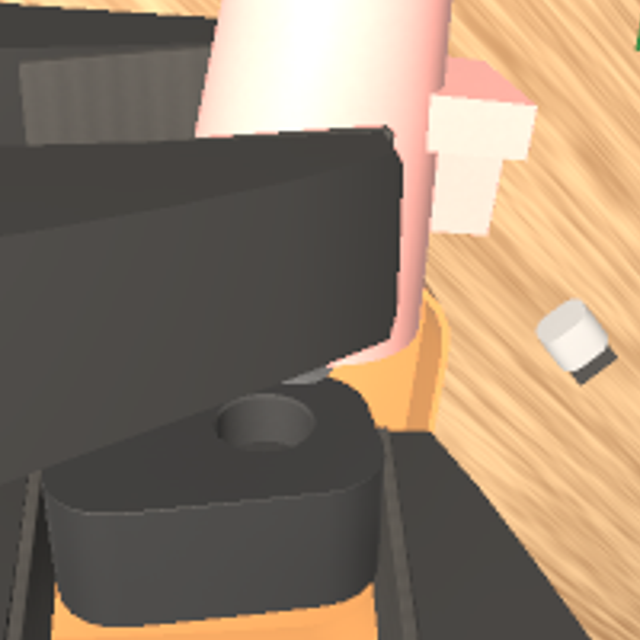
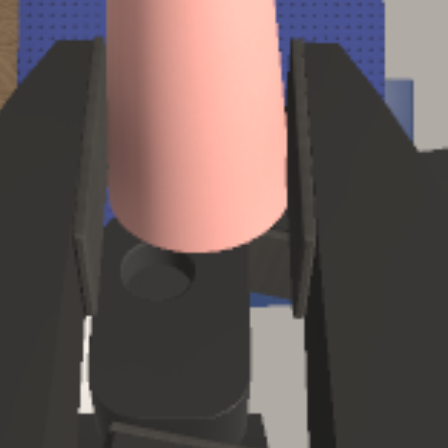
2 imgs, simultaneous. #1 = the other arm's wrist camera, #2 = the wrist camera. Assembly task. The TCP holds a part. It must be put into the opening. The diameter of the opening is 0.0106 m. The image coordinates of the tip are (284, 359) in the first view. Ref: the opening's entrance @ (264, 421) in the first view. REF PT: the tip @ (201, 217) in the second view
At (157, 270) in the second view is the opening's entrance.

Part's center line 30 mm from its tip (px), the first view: (327, 74)
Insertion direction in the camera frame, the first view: [0.03, 0.84, 0.54]
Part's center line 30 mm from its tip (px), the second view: (192, 49)
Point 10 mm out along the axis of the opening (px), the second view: (155, 232)
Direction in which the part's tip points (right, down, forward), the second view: [0.03, 0.82, 0.57]
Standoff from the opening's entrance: 12.0 mm
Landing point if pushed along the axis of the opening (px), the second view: (201, 264)
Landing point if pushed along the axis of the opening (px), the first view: (284, 455)

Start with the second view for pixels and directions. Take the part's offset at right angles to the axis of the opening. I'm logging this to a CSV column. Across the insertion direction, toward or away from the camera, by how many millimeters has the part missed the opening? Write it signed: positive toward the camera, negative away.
-0.9

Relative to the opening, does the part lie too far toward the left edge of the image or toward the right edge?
It lies too far toward the right edge.

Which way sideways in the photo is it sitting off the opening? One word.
right

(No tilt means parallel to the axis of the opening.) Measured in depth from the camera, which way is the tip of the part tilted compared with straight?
Toward the camera

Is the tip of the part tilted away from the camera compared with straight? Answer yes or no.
no

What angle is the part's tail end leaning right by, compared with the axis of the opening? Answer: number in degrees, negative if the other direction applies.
-2.0

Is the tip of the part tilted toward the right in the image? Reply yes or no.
yes

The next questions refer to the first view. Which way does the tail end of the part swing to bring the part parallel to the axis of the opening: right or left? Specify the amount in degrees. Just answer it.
Left, 7.9°

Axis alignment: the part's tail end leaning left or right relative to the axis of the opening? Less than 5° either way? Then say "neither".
Right

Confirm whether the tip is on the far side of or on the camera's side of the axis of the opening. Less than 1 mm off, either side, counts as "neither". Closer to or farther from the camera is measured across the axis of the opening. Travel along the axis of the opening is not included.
Camera's side

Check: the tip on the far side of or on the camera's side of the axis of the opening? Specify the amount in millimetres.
Camera's side, 6.2 mm
